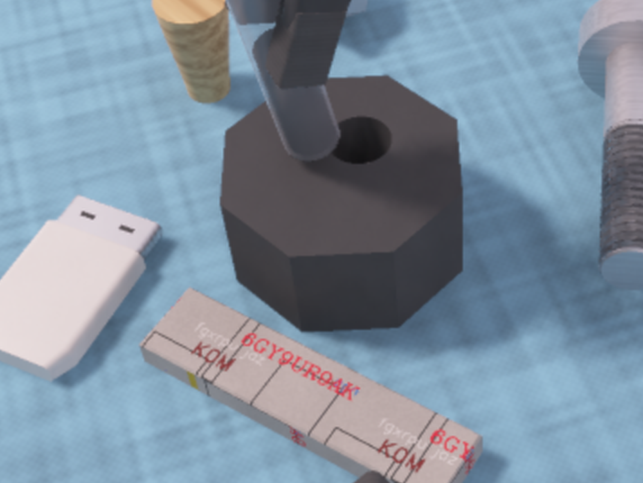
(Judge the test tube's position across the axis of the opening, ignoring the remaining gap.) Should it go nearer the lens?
No

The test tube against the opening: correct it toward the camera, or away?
away

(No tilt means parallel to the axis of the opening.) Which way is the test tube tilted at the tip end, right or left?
Right

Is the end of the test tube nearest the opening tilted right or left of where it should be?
right

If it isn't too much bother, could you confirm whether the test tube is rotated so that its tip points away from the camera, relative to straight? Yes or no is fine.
Yes

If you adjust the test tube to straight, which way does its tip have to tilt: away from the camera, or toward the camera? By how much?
Toward the camera, 7 degrees

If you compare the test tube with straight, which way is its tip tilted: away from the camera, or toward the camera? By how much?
Away from the camera, 7 degrees

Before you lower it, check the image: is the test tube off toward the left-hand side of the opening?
Yes

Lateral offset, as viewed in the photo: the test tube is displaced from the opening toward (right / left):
Left

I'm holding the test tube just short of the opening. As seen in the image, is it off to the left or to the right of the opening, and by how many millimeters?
To the left, 11.0 mm
